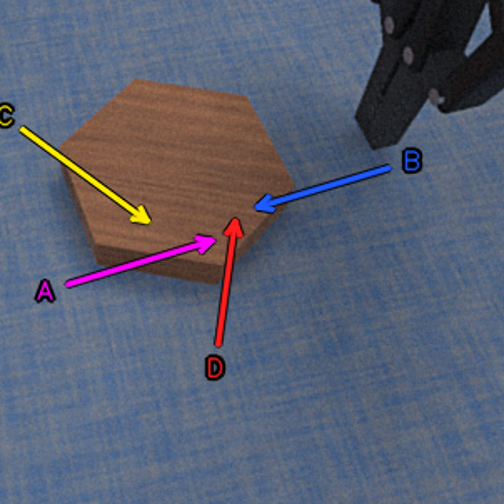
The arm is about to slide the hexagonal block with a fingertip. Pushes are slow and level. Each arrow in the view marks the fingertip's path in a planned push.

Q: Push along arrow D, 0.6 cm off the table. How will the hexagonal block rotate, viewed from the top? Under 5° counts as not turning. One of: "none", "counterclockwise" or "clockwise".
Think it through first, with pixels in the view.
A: The push goes from (218, 344) to (235, 221).
In the view, it goes mostly up.
The center of mass is at (173, 177).
The push's line passes right of the center of mass.
Pushing up, right of the center of mass, turns it counterclockwise.
Answer: counterclockwise
